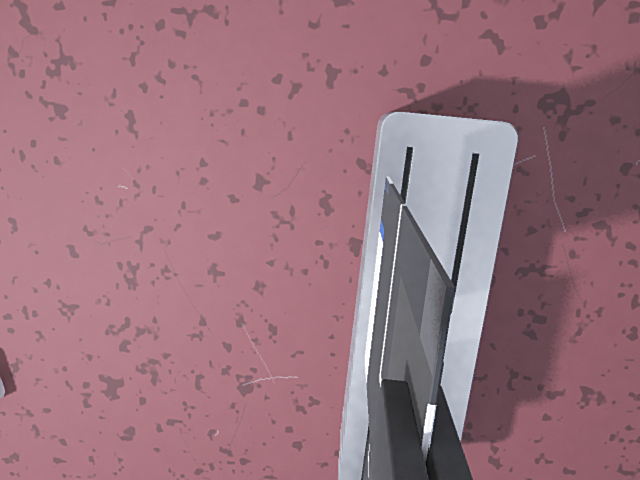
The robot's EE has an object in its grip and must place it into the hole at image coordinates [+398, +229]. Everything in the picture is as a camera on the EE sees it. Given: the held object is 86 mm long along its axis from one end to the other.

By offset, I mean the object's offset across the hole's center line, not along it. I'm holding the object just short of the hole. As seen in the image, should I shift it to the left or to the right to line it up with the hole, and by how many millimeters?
To the right, 8 mm
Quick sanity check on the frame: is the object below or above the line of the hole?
Below
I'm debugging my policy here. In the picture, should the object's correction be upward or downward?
Upward
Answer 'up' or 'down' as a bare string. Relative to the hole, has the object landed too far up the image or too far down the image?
down
